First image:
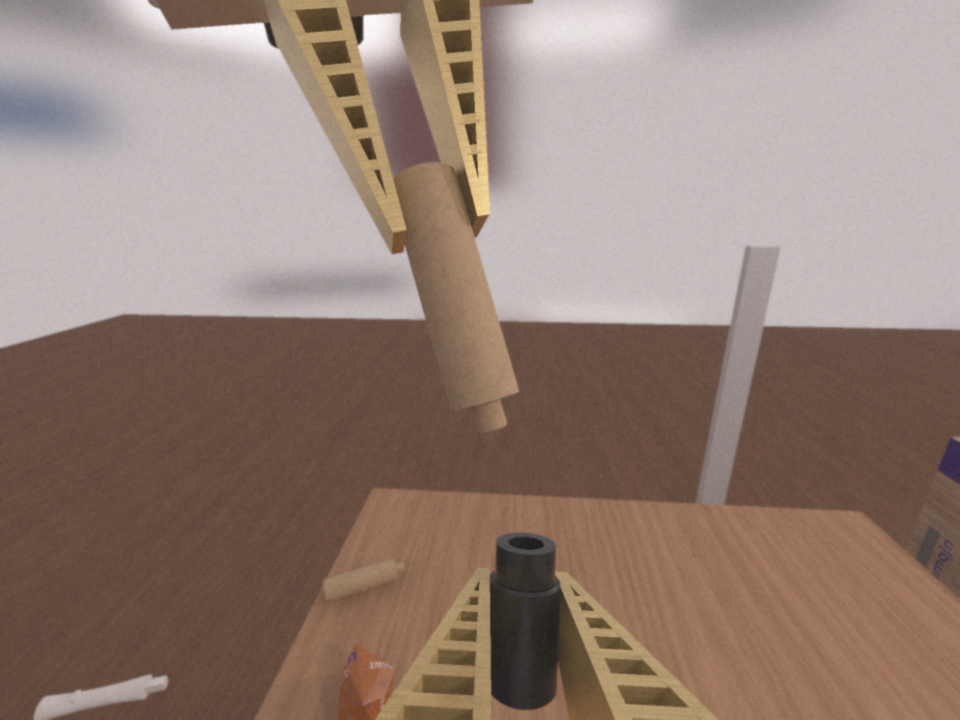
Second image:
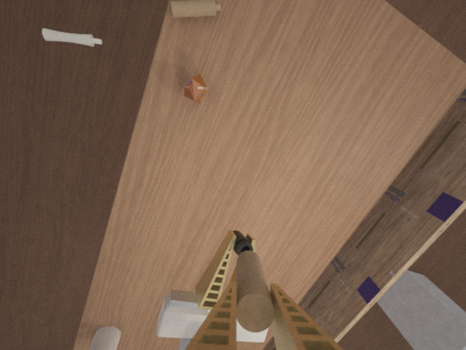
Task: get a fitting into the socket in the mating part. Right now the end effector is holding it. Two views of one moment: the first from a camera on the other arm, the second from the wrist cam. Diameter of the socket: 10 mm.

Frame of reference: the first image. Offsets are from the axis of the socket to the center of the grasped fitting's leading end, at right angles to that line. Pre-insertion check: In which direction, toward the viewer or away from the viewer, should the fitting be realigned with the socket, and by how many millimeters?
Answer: Toward the viewer, 3 mm
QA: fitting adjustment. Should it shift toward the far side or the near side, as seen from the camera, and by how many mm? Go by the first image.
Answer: Near side, 3 mm
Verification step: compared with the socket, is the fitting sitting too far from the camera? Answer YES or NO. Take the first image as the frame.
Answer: YES
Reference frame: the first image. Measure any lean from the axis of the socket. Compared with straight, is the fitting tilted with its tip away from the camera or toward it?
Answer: It's tilted with its tip away from the camera.
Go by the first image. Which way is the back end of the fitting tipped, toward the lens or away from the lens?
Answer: Toward the lens
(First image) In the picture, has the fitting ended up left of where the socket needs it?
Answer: Yes
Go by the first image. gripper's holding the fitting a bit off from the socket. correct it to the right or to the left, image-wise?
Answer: to the right
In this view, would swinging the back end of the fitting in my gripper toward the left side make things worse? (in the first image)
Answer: Yes
